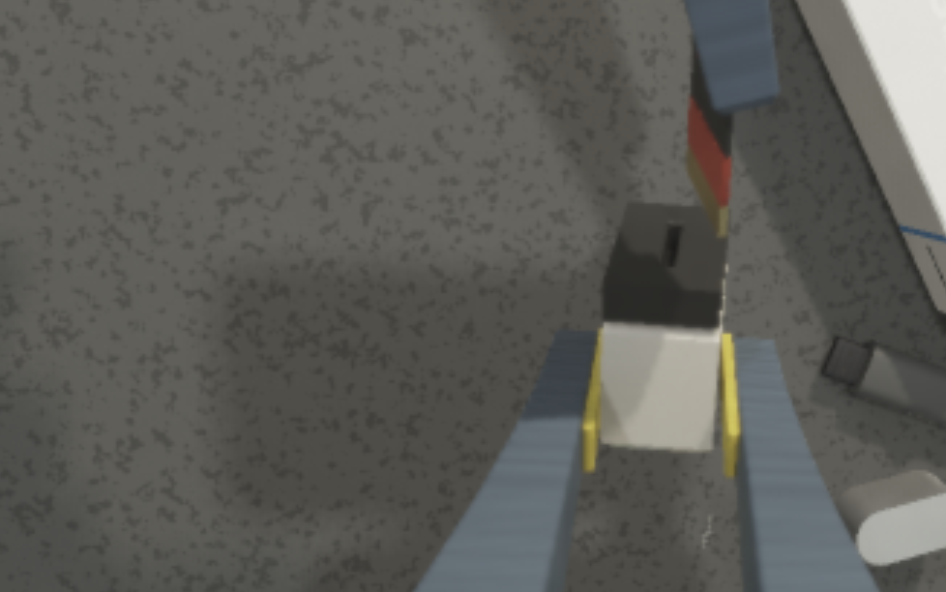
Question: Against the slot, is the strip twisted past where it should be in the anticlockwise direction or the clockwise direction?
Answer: anticlockwise
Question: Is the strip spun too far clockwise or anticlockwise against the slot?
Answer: anticlockwise
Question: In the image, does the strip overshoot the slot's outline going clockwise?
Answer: No.
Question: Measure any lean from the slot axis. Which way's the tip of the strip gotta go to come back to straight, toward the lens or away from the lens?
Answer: Toward
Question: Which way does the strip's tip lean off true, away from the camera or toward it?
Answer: Away
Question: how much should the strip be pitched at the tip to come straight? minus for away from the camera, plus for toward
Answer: +14.7°
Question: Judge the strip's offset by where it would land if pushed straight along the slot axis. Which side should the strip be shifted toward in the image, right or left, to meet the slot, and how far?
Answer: Left, 3.8 mm
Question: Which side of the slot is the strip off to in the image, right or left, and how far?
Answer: Right, 3.8 mm
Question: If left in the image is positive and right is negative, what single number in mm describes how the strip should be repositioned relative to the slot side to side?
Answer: +3.8 mm
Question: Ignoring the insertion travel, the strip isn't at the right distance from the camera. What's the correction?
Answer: Move it farther from the camera.
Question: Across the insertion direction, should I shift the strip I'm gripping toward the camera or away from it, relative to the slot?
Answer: I should shift it away from the camera.
